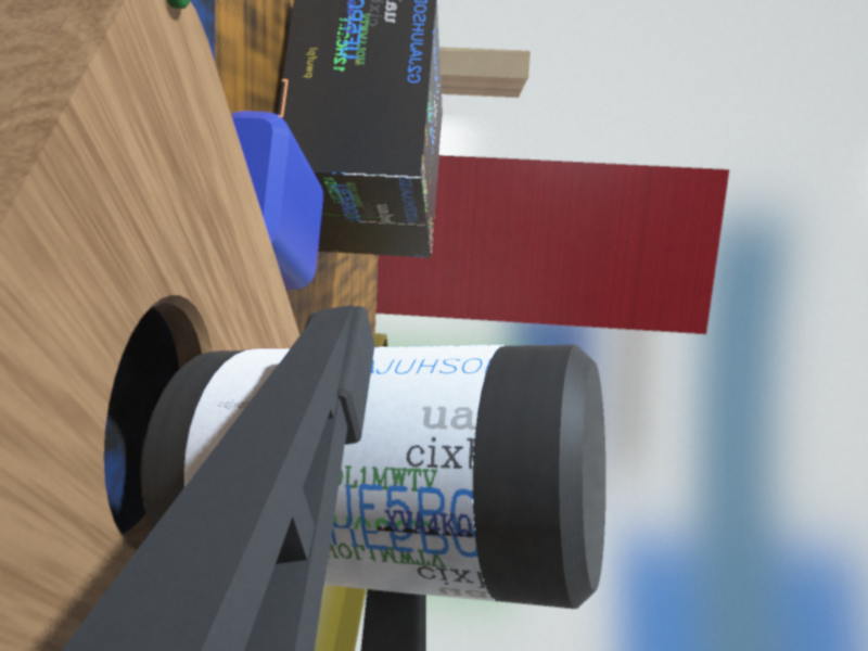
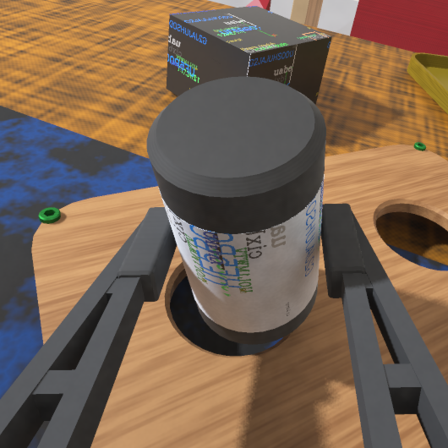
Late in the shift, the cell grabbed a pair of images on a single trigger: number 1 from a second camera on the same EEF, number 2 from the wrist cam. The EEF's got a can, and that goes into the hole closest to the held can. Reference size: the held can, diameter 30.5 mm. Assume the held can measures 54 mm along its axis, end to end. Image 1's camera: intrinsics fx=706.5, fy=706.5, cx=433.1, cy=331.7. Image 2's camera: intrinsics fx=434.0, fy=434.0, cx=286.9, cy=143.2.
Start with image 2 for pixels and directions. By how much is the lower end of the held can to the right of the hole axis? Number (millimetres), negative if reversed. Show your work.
Leading end at [257, 286], hole at [235, 294]
Gap along the axis ≈ 5.3 mm
Pushed straight in, it lands at [254, 300]
Its miss has a component of 20.0 px to the right
Scale that way ≈ 3.85 px/mm
Offset = 20.0 / 3.85 = 5.2 mm
Answer: 5.2

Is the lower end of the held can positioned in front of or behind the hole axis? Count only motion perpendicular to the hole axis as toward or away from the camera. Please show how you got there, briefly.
Image 2: leading end at [257, 286], hole at [235, 294]
Image 1: leading end at [206, 457], hole at [169, 420]
Let g be the gap along the axis, d the offset away from image 2's camera, and s the offset to the right in image 2
s ≈ 5.2 mm
In image 2 it looks 2.5 mm out along the axis: 0.64 g + 0.77 d - 0.03 s = 2.5
In image 1 it looks 5.6 mm out along the axis: 0.92 g + 0.33 d + 0.2 s = 5.6
Solving: g = 5.3 mm, d = -1.0 mm
Answer: In front

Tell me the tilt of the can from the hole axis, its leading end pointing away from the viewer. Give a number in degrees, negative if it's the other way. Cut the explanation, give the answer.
13

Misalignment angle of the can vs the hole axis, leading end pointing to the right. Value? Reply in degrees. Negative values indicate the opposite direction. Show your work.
Leading end at [257, 286]
50 mm back along its center line: [238, 139]
If it were straight, that would be at [294, 112]
The difference has a component of 48.5 px to the left
At about 5.42 px/mm, that's 48.5 / 5.42 = 8.9 mm
Its back end leans asin(8.9 / 50) = 10° that way, so its leading end points to the right
Answer: 10
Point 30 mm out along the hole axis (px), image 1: [380, 435]
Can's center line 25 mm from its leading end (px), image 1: [367, 464]
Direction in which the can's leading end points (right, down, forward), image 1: [-0.95, 0.02, 0.32]
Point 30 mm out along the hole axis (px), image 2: [251, 204]
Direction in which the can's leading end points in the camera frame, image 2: [0.02, 0.74, 0.67]
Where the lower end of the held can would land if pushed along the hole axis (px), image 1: [170, 455]

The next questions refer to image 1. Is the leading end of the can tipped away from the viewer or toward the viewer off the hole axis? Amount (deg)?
16° away
